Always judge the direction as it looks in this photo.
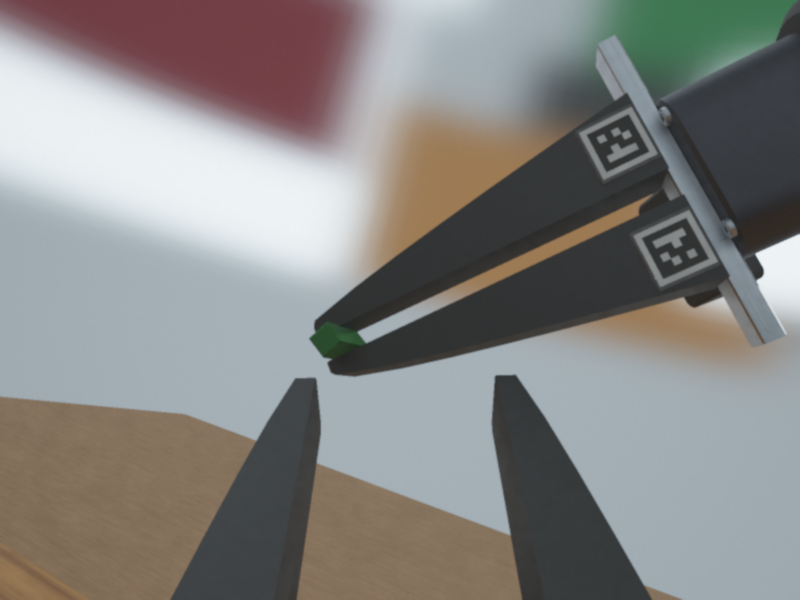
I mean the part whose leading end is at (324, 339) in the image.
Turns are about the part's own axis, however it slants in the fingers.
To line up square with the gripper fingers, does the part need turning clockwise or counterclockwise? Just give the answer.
Clockwise
